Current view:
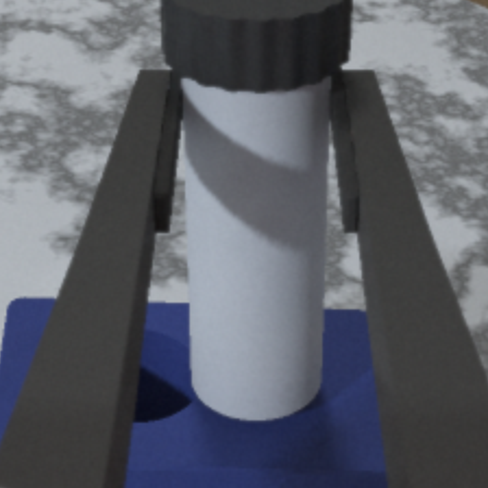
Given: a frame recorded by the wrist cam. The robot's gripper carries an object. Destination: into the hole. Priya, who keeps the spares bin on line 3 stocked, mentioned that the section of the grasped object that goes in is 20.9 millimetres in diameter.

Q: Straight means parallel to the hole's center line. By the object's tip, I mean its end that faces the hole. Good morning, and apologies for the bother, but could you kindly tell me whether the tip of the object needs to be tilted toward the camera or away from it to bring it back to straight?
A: Away
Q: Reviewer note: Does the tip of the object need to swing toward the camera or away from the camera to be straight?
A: The tip needs to swing 2° away from the camera.
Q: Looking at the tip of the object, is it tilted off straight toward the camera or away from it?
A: Toward
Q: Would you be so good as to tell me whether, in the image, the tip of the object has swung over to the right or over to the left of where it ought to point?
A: It has swung 6° over to the right.
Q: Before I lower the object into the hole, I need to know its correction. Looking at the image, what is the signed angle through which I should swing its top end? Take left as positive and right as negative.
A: -6°
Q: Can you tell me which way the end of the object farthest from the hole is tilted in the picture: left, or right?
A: Left
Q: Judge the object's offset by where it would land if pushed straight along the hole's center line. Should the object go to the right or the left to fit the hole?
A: It should go to the left.
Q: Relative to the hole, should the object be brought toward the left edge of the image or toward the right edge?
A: It should be brought toward the left edge.
